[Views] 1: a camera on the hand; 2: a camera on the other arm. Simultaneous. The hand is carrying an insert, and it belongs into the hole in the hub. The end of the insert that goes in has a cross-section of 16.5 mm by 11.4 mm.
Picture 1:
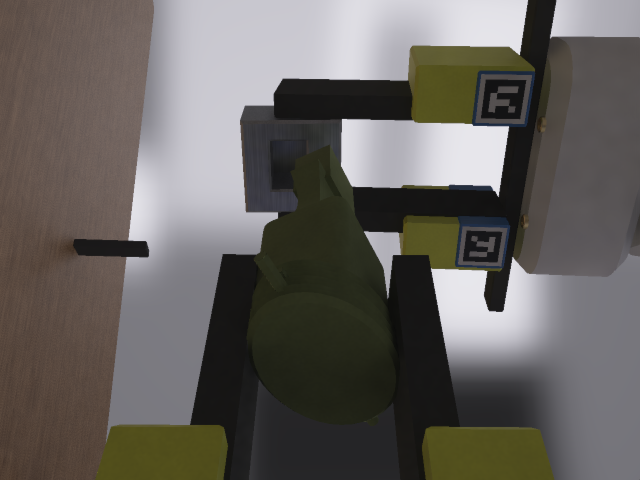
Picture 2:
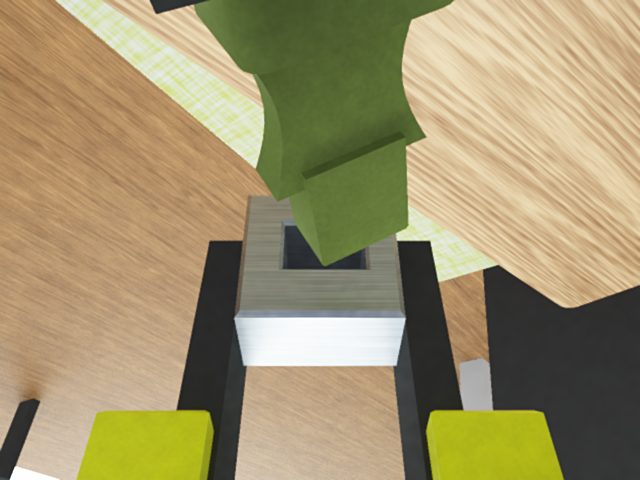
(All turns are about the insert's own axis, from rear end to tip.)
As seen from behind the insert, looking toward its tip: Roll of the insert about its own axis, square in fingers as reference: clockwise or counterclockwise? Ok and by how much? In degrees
counterclockwise, 26.0°

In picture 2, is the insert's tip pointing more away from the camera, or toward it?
away

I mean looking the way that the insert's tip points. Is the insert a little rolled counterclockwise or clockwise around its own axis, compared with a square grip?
counterclockwise
